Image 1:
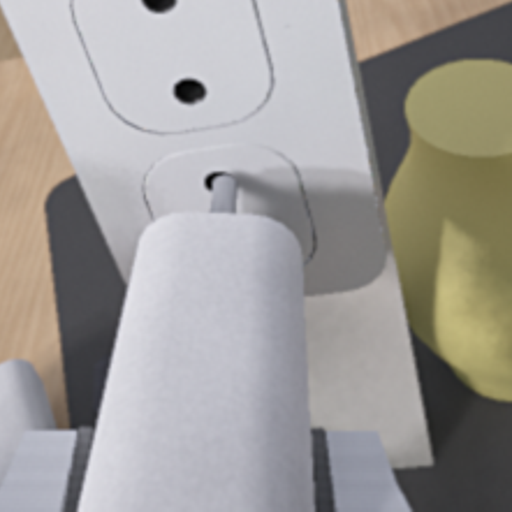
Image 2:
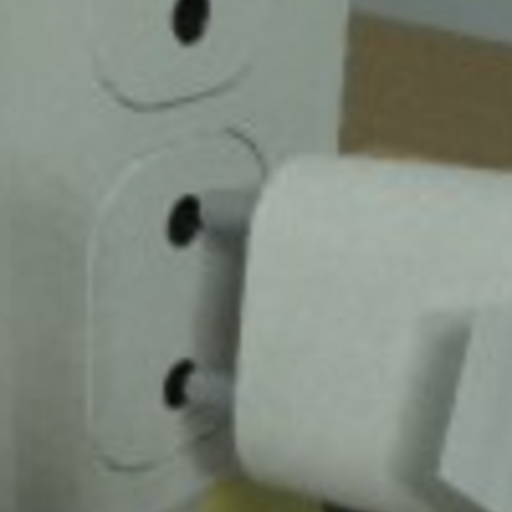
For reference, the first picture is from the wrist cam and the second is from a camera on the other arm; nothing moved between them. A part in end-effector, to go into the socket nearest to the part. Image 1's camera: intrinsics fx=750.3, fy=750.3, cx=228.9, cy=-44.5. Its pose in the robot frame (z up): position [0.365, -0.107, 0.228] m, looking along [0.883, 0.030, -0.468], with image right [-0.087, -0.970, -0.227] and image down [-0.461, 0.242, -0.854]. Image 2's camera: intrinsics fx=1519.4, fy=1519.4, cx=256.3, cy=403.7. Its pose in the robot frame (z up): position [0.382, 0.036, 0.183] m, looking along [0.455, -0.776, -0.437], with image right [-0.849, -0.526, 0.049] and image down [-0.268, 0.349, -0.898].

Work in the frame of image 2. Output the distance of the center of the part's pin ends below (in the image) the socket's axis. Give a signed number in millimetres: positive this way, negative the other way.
-1.4
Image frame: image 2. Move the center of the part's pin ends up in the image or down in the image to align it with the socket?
down
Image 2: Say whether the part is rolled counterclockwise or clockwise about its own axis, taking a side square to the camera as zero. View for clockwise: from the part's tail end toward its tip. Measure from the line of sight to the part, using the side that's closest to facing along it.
counterclockwise
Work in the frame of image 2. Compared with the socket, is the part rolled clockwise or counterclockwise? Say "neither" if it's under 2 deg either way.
clockwise
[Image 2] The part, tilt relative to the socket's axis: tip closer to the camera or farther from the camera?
farther
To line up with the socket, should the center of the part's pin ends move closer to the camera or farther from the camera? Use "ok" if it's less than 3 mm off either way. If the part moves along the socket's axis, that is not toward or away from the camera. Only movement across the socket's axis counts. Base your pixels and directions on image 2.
ok
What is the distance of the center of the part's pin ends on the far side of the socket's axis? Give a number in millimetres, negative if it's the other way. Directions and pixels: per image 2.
-1.4
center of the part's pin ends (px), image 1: [225, 225]
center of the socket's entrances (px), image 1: [231, 218]
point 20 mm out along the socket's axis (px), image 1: [227, 314]
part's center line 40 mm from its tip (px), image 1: [208, 435]
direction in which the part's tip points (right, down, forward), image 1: [0.05, -0.37, 0.93]
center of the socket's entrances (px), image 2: [182, 304]
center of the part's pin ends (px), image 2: [202, 298]
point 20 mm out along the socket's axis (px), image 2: [331, 358]
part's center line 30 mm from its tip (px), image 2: [443, 343]
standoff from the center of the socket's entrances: 3.2 mm
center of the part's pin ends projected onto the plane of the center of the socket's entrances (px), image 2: [179, 290]
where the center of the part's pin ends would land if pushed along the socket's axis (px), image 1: [225, 212]
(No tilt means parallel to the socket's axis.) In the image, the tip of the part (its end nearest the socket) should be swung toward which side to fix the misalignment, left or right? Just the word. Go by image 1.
left
